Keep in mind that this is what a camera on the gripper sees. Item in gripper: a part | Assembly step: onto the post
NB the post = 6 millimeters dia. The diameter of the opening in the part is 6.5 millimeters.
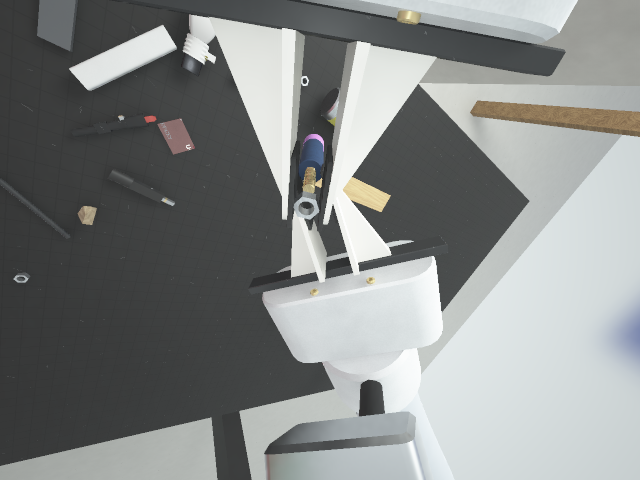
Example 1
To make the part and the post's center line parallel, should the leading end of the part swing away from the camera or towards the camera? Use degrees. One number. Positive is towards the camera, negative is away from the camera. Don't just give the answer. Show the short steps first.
If it were straight, the part would be seen about 30° from end-on
It's seen about 30° from end-on
Its rear end leans 30 - 30 = 0°
=> 0
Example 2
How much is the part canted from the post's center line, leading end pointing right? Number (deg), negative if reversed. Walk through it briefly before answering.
Leading end at (307, 202)
10 mm back along its center line: (305, 215)
If it were straight, that would be at (305, 215)
The difference has a component of 0.0 px right
At about 2.59 px/mm, that's 0.0 / 2.59 = 0.0 mm
Its rear end leans asin(0.0 / 10) = 0° that way
=> 0
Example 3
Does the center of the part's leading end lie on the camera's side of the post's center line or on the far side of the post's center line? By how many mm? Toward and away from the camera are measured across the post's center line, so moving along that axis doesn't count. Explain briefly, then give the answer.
Leading end at (307, 202), post at (308, 189)
Gap along the axis ≈ 15.8 mm
Pushed straight on, it lands at (309, 185)
Its miss has a component of 4.5 px towards the camera
Scale that way ≈ 1.93 px/mm
Offset = 4.5 / 1.93 = 2.3 mm
=> camera's side, 2.3 mm
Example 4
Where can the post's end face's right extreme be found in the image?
(314, 190)
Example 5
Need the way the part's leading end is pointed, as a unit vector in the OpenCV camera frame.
[0.02, -0.62, 0.78]
